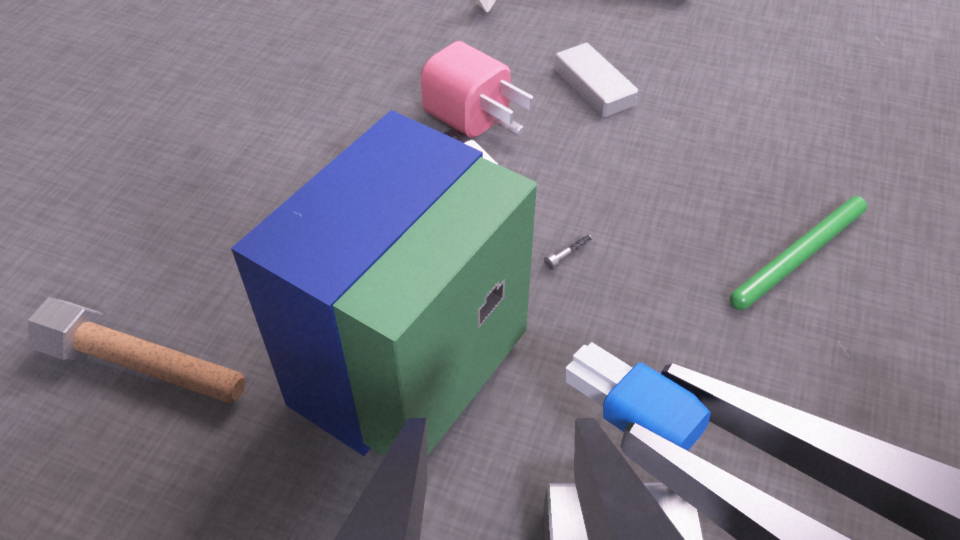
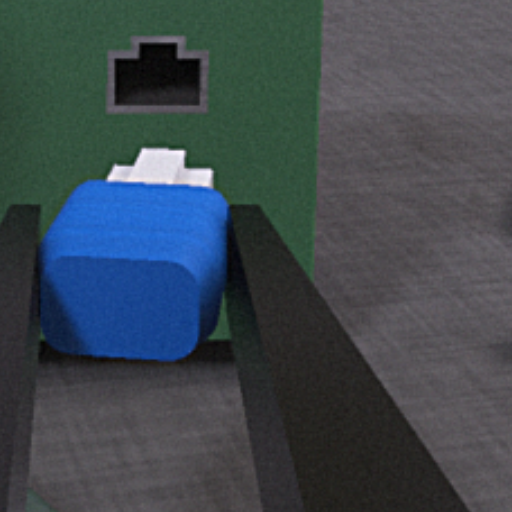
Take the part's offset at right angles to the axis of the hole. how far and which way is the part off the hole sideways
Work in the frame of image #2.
1 mm left
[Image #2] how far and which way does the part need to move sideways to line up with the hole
1 mm right
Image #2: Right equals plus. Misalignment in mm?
-1 mm
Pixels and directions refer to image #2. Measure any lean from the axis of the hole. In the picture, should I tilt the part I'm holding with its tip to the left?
Yes
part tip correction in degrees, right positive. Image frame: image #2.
-8
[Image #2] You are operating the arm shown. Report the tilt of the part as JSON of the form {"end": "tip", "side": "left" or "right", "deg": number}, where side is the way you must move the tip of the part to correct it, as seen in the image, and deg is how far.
{"end": "tip", "side": "left", "deg": 8}
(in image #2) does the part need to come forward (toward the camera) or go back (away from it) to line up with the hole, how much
forward, 4 mm
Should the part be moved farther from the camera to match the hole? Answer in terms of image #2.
No
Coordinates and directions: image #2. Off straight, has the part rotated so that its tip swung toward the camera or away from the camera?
Away from the camera
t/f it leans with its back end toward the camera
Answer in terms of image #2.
true
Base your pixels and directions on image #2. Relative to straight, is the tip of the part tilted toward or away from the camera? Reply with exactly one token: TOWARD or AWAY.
AWAY
